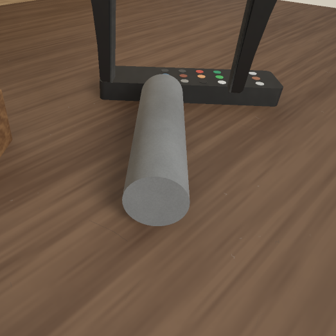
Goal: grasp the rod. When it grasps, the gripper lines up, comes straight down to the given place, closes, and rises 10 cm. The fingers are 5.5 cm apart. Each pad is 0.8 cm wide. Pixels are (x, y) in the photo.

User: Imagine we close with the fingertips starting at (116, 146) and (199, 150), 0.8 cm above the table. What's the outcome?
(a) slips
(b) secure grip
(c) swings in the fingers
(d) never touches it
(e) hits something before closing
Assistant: b
